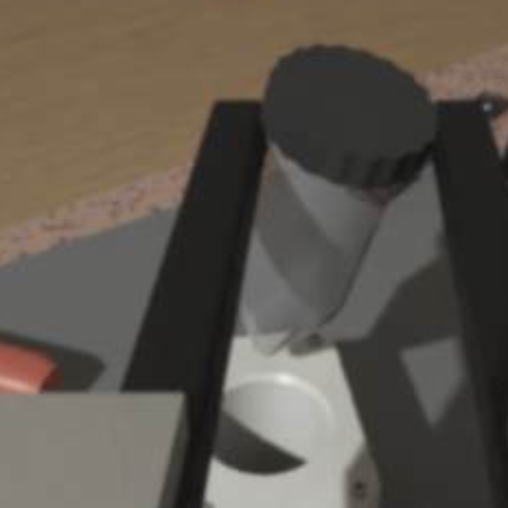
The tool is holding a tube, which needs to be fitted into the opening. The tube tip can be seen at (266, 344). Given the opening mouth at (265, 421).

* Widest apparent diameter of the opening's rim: 126 px
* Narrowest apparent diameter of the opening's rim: 94 px
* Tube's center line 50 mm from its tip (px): (318, 200)
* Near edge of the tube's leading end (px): (265, 356)
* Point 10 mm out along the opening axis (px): (266, 389)
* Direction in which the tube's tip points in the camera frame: [-0.27, 0.74, 0.62]
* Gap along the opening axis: 12.2 mm
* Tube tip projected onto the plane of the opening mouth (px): (265, 382)
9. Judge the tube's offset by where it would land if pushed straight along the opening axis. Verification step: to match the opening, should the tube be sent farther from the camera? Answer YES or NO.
NO
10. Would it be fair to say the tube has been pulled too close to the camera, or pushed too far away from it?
pushed
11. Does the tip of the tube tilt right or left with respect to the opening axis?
Left
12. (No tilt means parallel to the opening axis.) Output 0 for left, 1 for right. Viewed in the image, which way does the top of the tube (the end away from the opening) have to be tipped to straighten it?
0
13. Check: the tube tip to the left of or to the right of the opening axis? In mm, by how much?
Left, 0.4 mm
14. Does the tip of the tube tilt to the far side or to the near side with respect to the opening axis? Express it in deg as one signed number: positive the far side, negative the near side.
11.4
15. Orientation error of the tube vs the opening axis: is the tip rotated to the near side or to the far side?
Far side
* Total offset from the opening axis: 12.9 mm
